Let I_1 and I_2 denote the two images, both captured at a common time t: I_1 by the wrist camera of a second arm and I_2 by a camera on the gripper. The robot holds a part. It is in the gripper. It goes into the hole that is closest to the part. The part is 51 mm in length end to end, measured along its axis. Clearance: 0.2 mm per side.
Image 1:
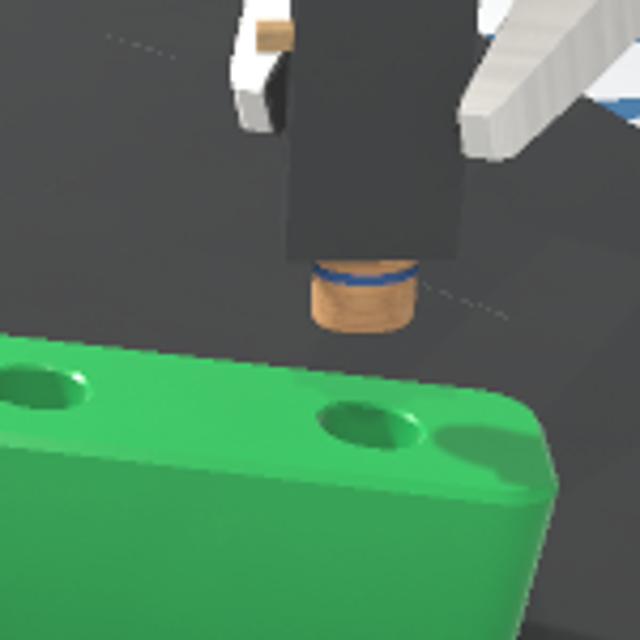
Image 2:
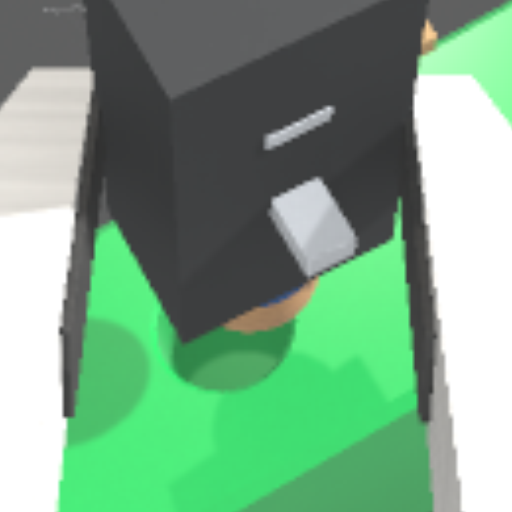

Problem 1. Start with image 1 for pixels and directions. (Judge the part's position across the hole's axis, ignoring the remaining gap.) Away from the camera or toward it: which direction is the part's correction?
Toward the camera.
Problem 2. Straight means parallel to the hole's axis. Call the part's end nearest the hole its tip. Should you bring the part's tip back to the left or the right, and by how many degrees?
The left, 7.8°
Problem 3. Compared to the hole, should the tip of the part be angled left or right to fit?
Left.
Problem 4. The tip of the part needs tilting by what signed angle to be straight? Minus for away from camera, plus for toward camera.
-2.3°
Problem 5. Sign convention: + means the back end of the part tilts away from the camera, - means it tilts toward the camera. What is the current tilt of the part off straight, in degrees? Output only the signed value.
+2.3
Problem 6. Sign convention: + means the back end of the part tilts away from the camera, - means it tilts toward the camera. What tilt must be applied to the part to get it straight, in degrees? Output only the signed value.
-2.3
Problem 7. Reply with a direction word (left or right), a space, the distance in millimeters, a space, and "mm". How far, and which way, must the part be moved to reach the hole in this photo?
right 4 mm
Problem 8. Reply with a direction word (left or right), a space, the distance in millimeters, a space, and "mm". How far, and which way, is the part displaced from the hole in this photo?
left 4 mm
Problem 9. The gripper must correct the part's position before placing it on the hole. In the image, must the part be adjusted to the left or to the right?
To the right
